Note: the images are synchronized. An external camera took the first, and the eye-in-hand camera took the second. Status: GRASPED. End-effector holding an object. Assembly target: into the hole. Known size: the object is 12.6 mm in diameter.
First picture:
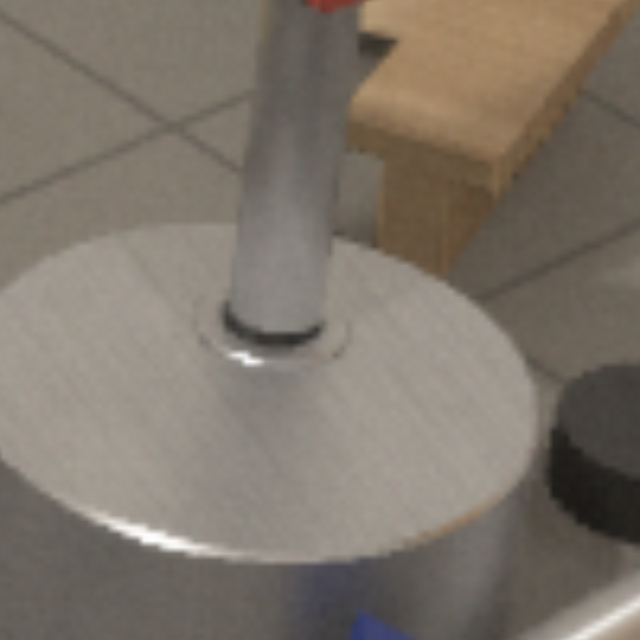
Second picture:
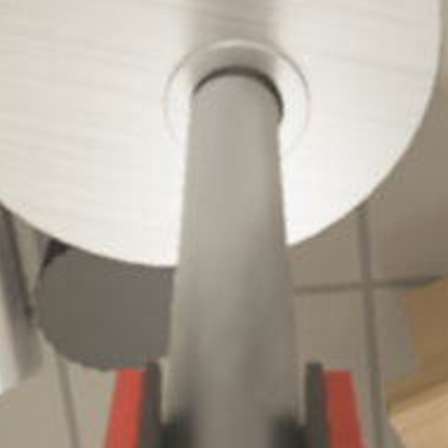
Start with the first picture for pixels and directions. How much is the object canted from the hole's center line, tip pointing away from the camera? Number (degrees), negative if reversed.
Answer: -1

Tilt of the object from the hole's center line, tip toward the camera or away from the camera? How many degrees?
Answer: toward, 1 degree

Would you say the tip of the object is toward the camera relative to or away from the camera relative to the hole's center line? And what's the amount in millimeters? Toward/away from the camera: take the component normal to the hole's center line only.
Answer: toward, 0.4 mm
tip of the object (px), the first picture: (275, 306)
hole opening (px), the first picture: (271, 318)
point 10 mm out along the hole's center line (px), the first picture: (279, 254)
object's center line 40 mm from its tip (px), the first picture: (307, 42)
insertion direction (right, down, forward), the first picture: [-0.08, 0.85, 0.52]
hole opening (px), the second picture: (237, 108)
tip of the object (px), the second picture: (233, 117)
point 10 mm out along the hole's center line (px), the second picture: (236, 150)
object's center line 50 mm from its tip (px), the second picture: (233, 422)
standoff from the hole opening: 2.2 mm
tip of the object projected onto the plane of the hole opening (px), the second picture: (233, 108)
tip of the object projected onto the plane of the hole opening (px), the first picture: (273, 320)
